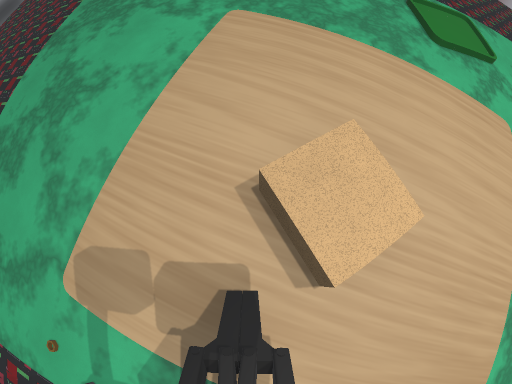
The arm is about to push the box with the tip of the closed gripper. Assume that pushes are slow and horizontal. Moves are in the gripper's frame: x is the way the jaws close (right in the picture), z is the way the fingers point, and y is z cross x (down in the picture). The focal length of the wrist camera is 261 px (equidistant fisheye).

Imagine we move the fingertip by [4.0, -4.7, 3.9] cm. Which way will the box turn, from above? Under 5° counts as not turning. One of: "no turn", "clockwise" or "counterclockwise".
clockwise

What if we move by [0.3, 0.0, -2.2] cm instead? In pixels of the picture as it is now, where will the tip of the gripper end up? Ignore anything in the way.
[246, 325]

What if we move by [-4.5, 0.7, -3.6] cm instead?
[161, 345]

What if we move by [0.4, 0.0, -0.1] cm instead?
[249, 299]

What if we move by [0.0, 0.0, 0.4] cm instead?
[243, 293]
